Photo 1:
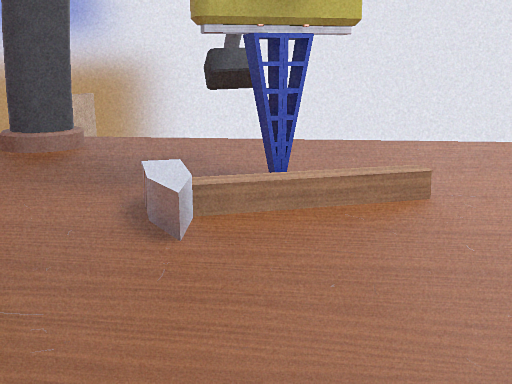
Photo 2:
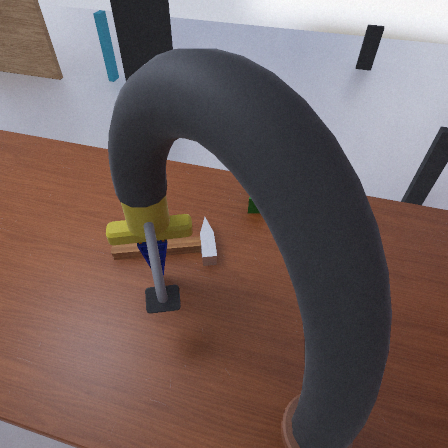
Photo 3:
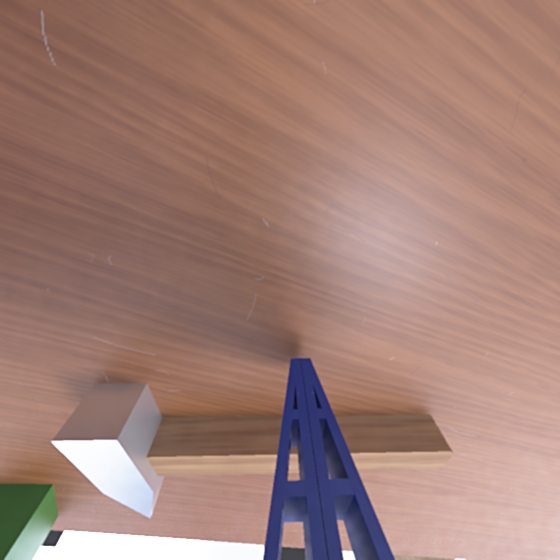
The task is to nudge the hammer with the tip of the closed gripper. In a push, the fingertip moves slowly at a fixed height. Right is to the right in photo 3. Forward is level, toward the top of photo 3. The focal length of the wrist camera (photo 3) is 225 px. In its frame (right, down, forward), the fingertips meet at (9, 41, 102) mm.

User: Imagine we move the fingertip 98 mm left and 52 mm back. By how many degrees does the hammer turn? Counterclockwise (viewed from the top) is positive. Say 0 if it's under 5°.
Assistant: 17

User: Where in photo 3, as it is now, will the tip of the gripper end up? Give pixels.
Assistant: (121, 434)

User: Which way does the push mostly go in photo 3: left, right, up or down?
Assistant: left

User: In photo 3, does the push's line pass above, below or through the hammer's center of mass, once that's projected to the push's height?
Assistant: Above it
